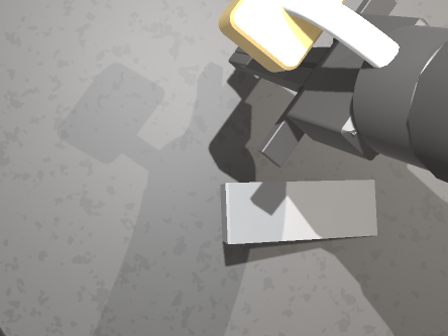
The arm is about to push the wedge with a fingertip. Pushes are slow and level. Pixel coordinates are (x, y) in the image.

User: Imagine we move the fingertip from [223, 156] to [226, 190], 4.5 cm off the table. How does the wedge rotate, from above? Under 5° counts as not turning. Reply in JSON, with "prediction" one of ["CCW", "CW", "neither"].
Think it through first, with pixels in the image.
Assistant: In the image, it goes mostly down.
The center of mass is at [278, 211]. Projected to the push's height, it's at [285, 211].
The push's line passes left of the center of mass.
Pushing down, left of the center of mass, turns it counterclockwise.
Answer: {"prediction": "CCW"}
